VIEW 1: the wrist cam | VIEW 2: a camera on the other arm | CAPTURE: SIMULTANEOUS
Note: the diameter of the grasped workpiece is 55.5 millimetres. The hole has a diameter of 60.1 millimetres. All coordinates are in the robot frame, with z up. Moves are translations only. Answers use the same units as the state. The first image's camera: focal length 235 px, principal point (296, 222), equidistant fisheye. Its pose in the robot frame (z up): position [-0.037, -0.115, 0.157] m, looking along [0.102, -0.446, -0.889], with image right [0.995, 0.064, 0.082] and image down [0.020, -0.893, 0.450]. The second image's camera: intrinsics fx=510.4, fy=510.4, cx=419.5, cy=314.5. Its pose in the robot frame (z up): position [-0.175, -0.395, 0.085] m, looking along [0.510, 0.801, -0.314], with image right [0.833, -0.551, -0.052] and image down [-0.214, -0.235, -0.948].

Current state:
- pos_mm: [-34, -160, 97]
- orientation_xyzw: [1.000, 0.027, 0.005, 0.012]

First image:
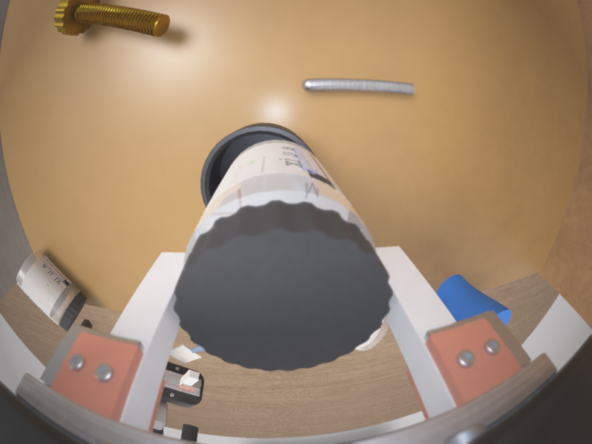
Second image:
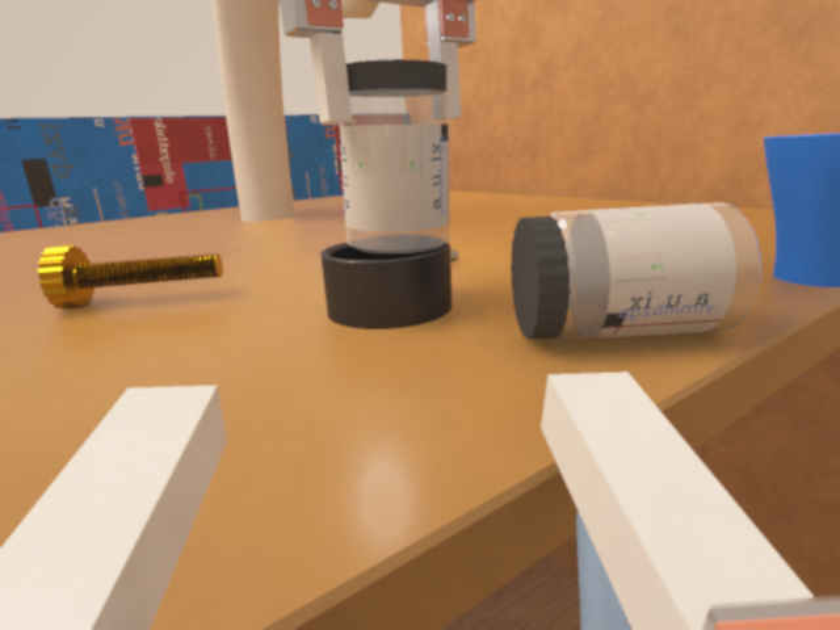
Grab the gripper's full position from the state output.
[-34, -160, 97]
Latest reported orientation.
[1.000, 0.027, 0.005, 0.012]
